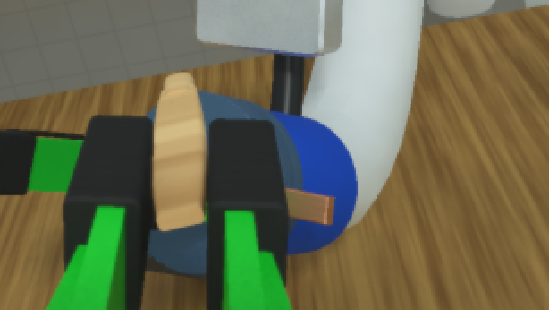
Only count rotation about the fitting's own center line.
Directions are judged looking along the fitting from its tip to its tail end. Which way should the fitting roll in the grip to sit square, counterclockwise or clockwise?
Counterclockwise

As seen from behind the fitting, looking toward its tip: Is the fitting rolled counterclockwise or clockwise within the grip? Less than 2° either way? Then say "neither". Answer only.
Counterclockwise

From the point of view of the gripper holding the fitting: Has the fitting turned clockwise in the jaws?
No
